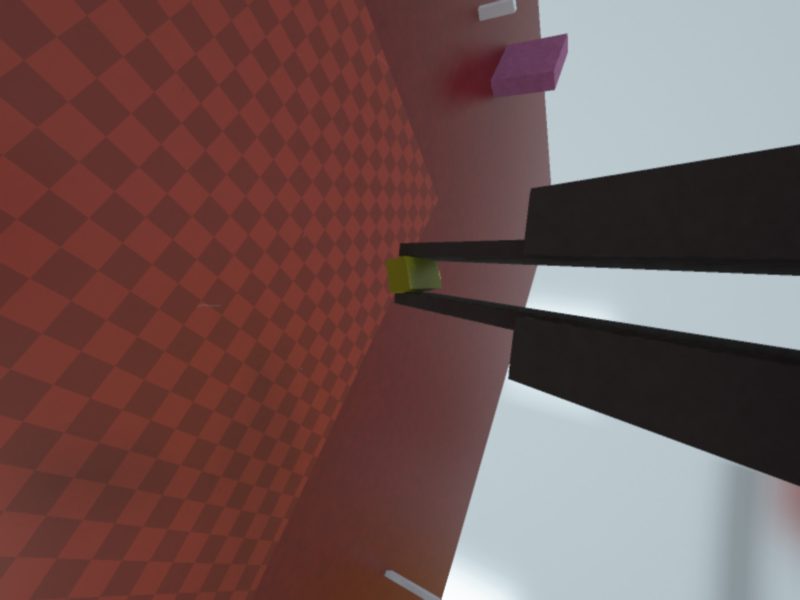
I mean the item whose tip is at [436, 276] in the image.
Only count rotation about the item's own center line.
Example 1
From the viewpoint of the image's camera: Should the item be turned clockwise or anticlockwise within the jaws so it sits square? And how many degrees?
Clockwise, 16°

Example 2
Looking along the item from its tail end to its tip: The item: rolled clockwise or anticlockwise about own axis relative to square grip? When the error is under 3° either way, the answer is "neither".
Anticlockwise

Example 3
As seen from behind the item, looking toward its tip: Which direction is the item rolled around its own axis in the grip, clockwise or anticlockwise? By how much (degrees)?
Anticlockwise, 16°
